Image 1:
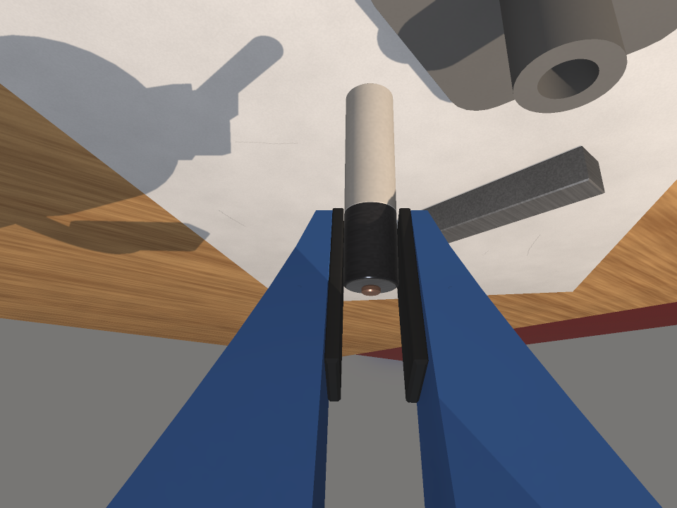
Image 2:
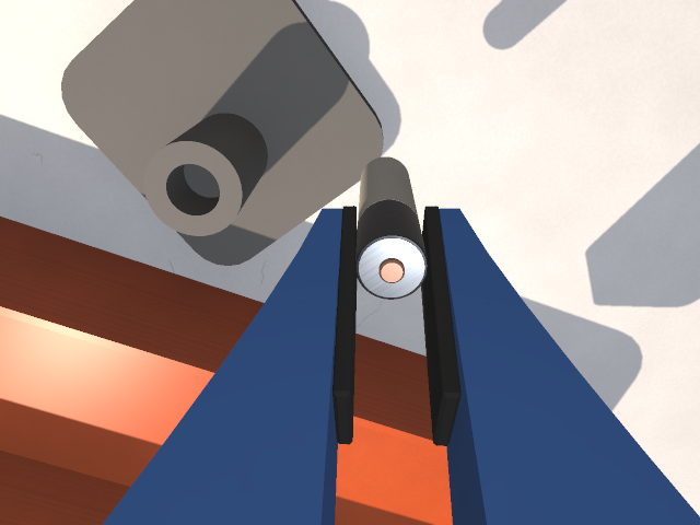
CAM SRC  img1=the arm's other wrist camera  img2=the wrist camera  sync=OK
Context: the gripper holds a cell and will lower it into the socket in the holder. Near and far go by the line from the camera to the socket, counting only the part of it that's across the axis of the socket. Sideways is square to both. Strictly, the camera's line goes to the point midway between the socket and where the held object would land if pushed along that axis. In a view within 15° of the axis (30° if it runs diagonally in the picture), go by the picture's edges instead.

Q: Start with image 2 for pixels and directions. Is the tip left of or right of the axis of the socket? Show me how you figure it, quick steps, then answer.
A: Tip at (384, 180), socket at (192, 190)
Gap along the axis ≈ 2.1 mm
Pushed straight in, it lands at (384, 177)
Its miss has a component of 168.4 px right
Scale that way ≈ 4.58 px/mm
Offset = 168.4 / 4.58 = 36.8 mm
So: Right

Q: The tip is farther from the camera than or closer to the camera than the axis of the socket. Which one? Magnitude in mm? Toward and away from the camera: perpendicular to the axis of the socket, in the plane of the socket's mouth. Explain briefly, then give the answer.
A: Image 2: tip at (384, 180), socket at (192, 190)
Image 1: tip at (369, 98), socket at (567, 80)
Let g be the gap along the axis, d the offset away from image 2's camera, and s the offset to the right in image 2
s ≈ 36.7 mm
In image 2 it looks -29.2 mm out along the axis: 0.42 g + 0.85 d - 0.31 s = -29.2
In image 1 it looks -9.9 mm out along the axis: 0.79 g - 0.33 d - 0.51 s = -9.9
Solving: g = 2.0 mm, d = -22.0 mm
So: 22.0 mm closer

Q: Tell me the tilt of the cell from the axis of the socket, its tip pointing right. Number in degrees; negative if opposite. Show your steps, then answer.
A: Tip at (384, 180)
30 mm back along its center line: (388, 232)
If it were straight, that would be at (388, 232)
The difference has a component of 0.0 px left
At about 5.9 px/mm, that's 0.0 / 5.9 = 0.0 mm
Its tail end leans asin(0.0 / 30) = 0° that way
So: 0
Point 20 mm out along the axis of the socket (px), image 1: (583, 159)
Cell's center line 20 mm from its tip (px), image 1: (369, 176)
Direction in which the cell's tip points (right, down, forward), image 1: [0.02, -0.94, 0.35]
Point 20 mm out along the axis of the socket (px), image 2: (162, 222)
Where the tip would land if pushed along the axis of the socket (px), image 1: (369, 91)
